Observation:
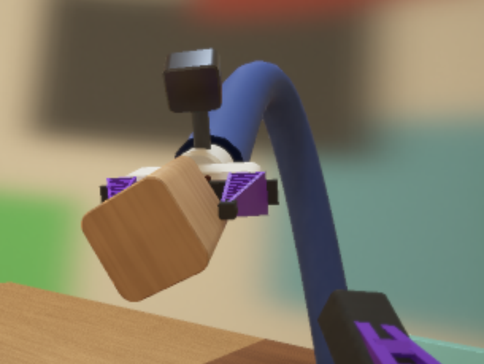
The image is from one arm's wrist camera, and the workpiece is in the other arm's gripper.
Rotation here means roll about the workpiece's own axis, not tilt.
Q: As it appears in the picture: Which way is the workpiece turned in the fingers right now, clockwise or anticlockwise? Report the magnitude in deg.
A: anticlockwise, 28 degrees
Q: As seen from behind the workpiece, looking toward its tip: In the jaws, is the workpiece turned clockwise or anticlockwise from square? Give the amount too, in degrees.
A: clockwise, 28 degrees
